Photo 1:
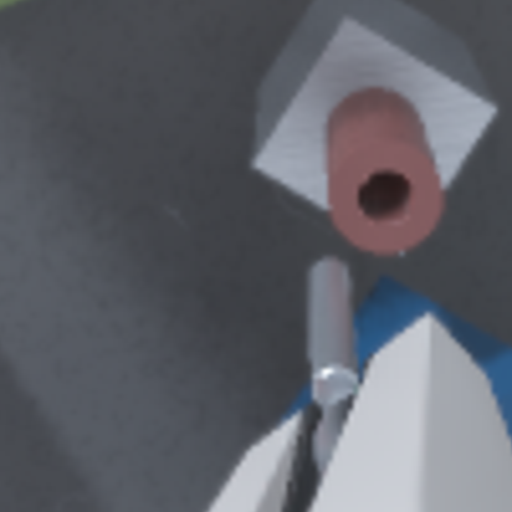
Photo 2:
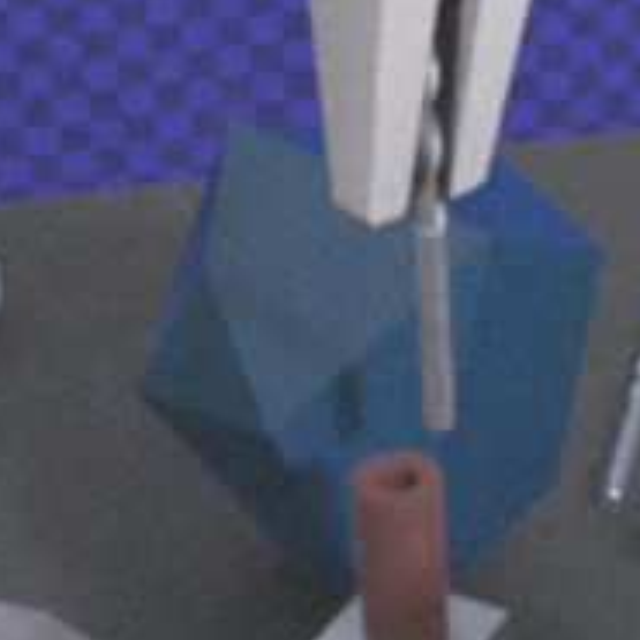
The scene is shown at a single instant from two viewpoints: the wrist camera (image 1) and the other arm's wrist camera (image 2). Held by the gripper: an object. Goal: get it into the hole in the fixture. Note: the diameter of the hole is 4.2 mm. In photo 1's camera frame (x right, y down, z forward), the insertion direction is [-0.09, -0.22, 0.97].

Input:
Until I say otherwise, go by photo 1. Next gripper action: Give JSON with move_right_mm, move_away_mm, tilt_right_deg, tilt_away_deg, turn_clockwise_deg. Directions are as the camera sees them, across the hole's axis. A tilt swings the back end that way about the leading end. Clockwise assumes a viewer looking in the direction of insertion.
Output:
{"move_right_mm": 5.1, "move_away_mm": -5.1, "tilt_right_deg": 0, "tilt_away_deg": 0, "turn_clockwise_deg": 0}
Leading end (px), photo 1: (328, 276)
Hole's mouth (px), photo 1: (385, 197)
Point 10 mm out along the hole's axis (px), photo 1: (392, 235)
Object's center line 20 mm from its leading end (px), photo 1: (335, 371)
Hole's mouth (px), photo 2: (397, 477)
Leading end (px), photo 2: (438, 424)
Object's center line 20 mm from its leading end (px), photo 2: (430, 254)
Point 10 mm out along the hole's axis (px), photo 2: (392, 393)
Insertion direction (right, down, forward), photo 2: [0.03, 0.92, 0.39]
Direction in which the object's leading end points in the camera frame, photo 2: [0.03, 0.92, 0.39]
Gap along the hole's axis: 2 mm
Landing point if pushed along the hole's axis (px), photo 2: (439, 442)
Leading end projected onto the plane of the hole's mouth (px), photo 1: (328, 267)

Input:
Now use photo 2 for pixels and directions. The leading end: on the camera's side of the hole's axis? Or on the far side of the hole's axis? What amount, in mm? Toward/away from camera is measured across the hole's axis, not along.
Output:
6 mm to the far side

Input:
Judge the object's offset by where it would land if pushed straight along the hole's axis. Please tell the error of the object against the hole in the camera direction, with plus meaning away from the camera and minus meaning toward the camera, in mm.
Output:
+6 mm
